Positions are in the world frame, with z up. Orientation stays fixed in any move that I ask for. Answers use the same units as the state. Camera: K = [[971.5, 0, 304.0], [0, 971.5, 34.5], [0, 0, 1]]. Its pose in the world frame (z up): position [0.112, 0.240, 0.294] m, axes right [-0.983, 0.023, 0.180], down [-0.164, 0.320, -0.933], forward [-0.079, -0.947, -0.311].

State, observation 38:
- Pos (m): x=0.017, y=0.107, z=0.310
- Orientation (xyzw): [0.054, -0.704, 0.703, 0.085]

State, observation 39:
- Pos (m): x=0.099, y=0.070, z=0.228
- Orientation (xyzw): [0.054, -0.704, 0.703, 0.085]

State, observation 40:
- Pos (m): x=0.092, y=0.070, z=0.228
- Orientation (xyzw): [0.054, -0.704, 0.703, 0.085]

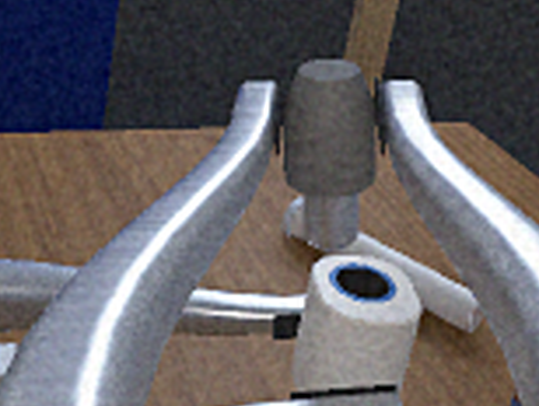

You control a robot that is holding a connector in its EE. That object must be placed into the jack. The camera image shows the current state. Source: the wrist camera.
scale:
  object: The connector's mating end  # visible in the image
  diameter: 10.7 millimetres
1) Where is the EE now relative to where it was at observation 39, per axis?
x=-0.007, y=0.000, z=0.000

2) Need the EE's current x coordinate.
0.092
